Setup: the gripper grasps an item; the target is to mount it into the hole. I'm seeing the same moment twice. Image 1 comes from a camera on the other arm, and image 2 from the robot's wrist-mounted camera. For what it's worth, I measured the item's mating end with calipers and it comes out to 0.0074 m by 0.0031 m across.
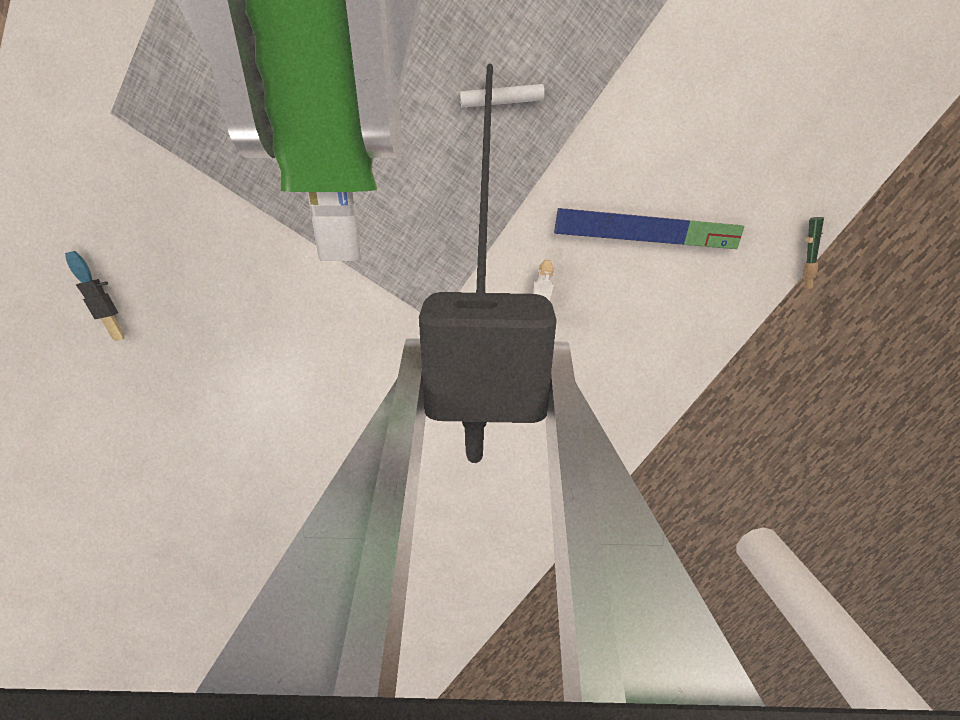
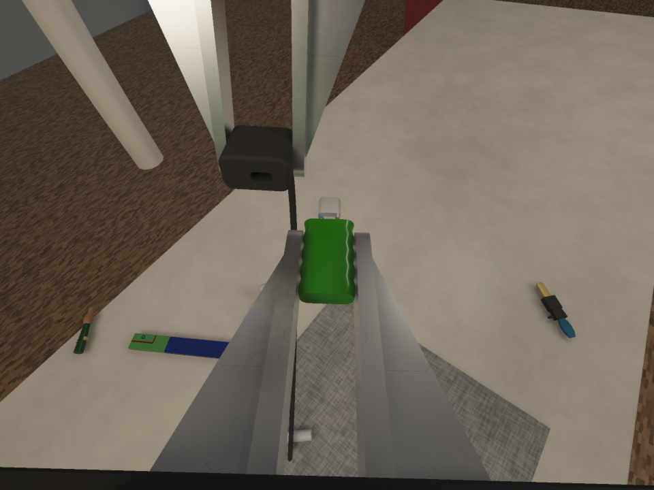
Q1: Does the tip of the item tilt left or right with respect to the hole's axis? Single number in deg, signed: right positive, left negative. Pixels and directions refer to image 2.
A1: -2
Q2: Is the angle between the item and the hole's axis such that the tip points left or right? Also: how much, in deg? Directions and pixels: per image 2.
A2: left, 2°
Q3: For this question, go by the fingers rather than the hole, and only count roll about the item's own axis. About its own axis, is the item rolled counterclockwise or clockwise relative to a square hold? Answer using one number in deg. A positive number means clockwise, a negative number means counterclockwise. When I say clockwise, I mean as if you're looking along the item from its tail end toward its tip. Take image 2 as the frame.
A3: 0
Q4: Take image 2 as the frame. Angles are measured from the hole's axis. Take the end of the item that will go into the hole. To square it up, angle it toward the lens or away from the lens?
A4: Away from the lens
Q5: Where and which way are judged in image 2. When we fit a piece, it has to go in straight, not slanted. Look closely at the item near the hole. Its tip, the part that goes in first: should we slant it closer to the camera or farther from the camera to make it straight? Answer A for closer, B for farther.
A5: B
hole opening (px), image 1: (475,304)
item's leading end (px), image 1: (340,258)
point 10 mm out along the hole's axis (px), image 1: (475,250)
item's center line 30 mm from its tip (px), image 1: (310,61)
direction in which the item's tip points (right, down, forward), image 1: [0.00, 0.88, 0.47]
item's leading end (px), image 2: (329,200)
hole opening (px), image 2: (261,176)
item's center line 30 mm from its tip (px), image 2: (327,271)
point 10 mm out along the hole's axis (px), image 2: (256,194)
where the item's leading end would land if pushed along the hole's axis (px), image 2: (330,187)
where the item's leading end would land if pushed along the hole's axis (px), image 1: (345,295)
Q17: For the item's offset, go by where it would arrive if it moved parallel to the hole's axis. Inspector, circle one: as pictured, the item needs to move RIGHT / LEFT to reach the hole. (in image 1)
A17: Right
